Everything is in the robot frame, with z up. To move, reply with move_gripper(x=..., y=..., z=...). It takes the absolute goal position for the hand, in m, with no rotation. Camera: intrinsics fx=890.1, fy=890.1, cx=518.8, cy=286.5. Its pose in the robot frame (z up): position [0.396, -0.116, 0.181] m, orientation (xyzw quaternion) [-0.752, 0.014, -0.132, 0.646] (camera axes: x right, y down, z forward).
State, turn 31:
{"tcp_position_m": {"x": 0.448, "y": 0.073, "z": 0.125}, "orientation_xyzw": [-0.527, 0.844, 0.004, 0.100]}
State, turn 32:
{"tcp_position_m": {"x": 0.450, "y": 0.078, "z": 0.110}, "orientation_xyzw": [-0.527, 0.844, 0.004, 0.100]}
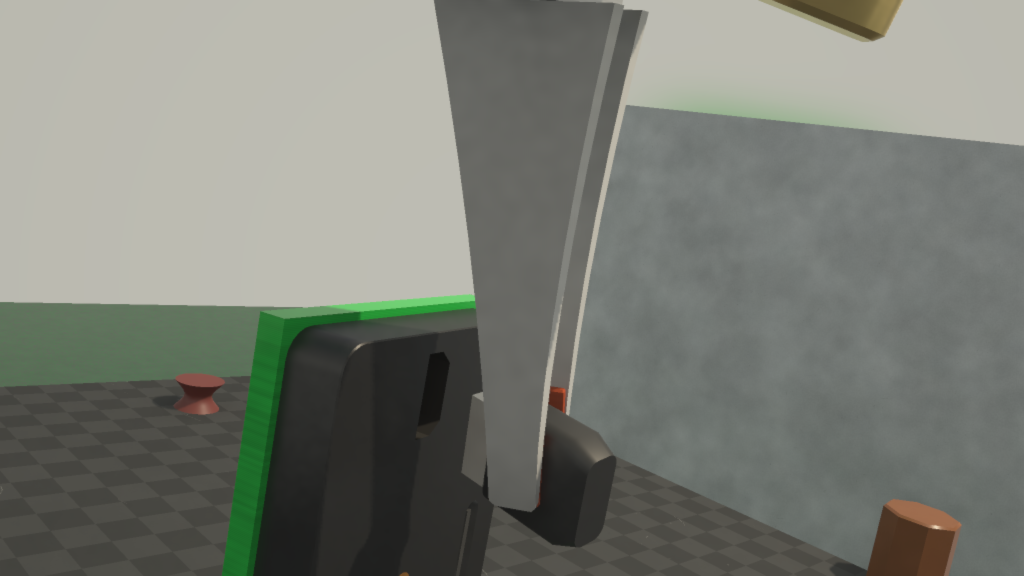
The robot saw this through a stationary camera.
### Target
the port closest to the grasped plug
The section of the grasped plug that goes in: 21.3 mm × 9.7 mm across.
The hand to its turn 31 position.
move_gripper(x=0.448, y=0.073, z=0.125)
